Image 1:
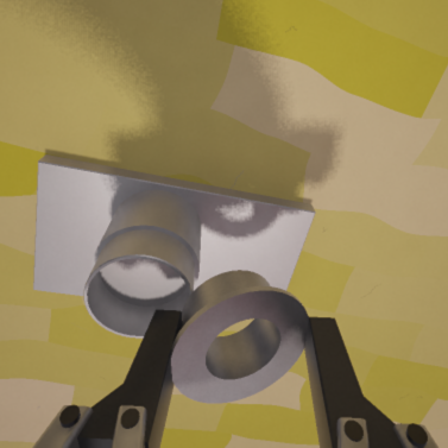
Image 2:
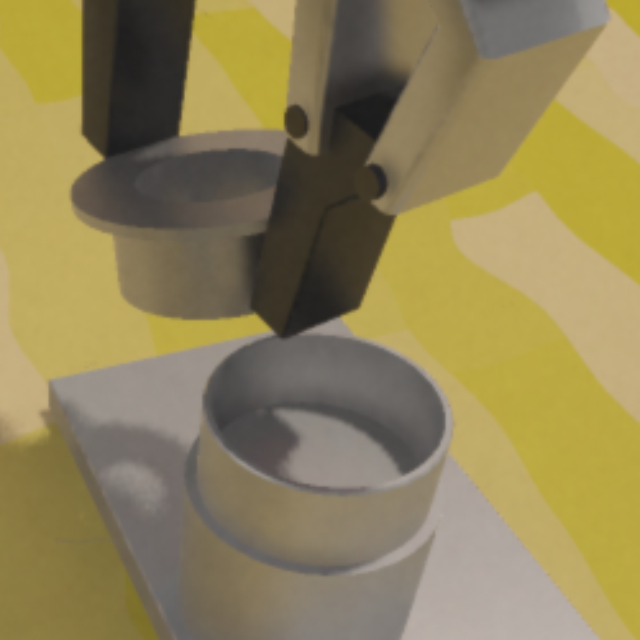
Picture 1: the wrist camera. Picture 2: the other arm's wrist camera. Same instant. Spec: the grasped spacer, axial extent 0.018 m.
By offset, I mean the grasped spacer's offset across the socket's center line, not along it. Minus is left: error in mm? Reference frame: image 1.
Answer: 34.0 mm
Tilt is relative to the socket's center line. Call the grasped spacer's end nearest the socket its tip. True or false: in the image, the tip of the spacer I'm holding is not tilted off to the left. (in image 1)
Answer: False
